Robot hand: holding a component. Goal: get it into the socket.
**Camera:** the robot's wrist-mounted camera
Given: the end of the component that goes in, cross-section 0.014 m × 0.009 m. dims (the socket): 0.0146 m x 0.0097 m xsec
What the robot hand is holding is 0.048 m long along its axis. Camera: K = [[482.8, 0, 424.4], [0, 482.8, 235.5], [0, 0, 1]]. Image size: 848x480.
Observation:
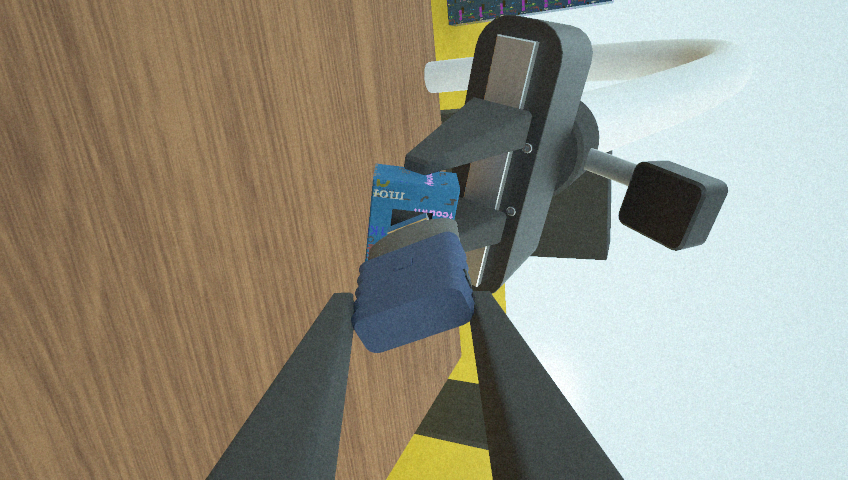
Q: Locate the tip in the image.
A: (412, 230)
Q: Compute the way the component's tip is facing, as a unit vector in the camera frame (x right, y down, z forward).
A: [-0.03, -0.50, 0.87]
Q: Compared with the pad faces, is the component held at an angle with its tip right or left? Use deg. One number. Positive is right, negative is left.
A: 0
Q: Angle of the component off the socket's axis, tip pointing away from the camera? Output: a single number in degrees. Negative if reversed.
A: -2
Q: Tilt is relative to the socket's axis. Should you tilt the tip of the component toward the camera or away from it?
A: away
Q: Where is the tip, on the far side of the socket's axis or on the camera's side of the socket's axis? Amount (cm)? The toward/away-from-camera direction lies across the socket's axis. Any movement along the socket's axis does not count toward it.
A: camera's side, 0.2 cm
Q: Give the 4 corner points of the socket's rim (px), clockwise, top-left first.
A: (392, 208), (433, 213), (429, 237), (389, 232)
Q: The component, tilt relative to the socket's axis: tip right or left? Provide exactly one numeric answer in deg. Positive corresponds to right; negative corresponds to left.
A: 0
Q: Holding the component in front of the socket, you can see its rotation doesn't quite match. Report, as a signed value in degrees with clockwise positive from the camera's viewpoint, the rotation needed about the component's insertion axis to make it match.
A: +31 degrees
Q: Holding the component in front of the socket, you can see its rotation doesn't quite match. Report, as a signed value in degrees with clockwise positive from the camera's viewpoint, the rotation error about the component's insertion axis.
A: -31 degrees
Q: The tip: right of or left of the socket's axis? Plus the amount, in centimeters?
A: 0.0 cm
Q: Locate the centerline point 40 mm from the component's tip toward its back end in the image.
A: (412, 302)
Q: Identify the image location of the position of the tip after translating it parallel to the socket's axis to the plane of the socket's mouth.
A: (412, 217)
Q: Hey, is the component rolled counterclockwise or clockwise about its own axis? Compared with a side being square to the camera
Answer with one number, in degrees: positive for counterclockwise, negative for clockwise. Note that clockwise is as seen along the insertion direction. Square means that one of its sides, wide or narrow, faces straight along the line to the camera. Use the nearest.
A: +23
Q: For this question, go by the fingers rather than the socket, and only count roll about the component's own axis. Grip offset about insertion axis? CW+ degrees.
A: -23°
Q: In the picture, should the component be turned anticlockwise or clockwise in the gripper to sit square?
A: clockwise
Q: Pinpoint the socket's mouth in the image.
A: (411, 223)
